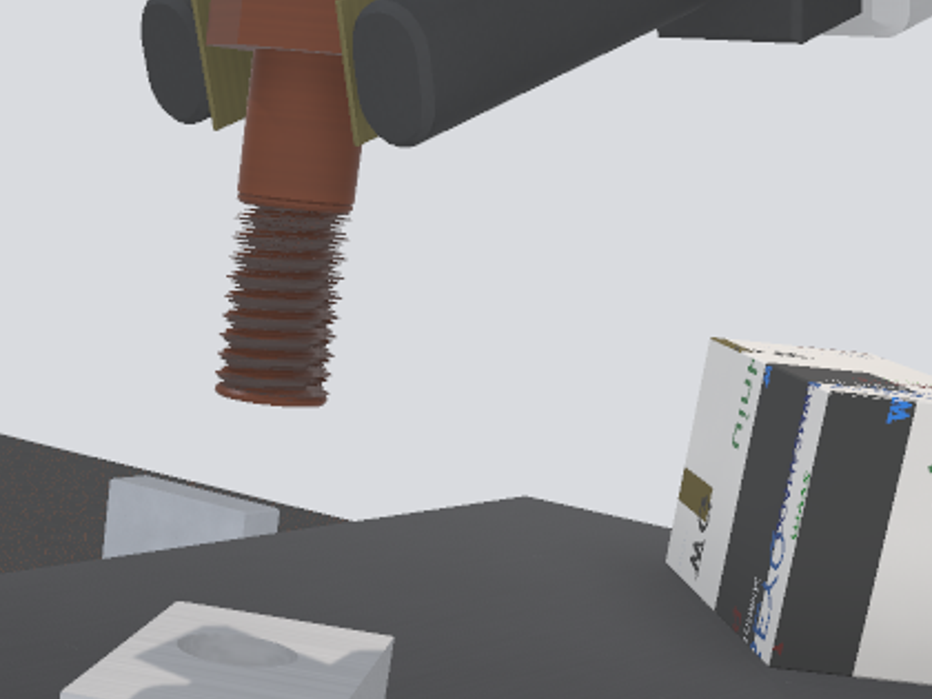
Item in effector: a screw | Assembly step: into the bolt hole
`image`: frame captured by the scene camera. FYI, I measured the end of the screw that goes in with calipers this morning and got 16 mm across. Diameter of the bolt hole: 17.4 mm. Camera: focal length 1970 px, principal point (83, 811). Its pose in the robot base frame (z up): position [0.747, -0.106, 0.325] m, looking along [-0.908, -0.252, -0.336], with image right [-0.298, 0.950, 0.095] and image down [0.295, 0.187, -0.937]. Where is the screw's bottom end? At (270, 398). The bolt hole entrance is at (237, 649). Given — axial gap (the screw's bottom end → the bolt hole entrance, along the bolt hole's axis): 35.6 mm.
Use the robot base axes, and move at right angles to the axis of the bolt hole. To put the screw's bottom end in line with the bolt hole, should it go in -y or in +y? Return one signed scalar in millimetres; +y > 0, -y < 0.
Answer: -0.2

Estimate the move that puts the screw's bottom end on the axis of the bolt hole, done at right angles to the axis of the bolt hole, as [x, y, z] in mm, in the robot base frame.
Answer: [-0.3, -0.2, 0.0]

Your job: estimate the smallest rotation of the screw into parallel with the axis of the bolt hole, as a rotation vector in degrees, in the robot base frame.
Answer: [0, 0, 0]

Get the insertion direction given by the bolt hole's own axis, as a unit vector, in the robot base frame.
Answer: [0.00, 0.00, -1.00]

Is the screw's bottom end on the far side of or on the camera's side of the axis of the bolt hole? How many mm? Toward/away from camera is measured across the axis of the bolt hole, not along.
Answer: camera's side, 0.3 mm
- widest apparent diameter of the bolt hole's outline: 122 px
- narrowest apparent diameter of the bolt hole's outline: 31 px
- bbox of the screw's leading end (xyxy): [217, 389, 323, 407]
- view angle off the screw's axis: 82.8°
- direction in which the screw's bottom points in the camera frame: [-0.10, 0.94, 0.33]
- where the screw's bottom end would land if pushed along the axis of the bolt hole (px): (238, 650)
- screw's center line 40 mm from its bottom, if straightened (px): (309, 87)
